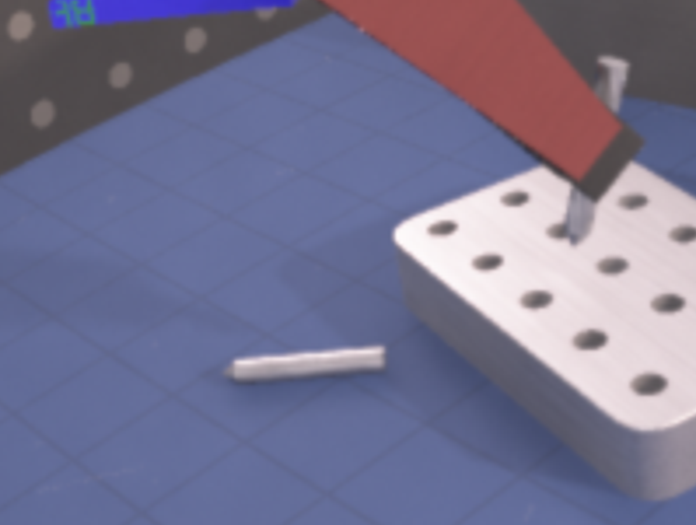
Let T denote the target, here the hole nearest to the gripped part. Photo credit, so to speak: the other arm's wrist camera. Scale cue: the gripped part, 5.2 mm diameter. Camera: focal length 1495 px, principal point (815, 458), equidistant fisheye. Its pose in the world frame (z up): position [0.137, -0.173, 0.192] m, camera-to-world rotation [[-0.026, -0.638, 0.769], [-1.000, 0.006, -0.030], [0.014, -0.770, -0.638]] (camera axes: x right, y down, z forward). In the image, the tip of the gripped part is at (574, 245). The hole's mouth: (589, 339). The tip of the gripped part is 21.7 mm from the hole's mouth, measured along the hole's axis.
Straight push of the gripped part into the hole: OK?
No. Swing the gripped part's top 15.5° left and 8.1° to the near side, pivoting on its bottom. Shift the gripped part 1 mm right and 1 mm to the far side. Then slide it straight in.

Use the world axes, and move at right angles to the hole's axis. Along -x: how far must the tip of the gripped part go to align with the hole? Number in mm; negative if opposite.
-2

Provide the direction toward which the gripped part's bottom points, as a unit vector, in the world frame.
[-0.17, 0.24, -0.95]

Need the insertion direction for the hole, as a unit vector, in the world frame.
[0.00, 0.00, -1.00]

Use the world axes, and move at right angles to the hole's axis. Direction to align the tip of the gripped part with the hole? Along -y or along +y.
-y

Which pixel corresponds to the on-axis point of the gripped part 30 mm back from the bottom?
(608, 86)

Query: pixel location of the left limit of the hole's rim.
(571, 341)

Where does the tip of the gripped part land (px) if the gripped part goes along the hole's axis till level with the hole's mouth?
(583, 345)
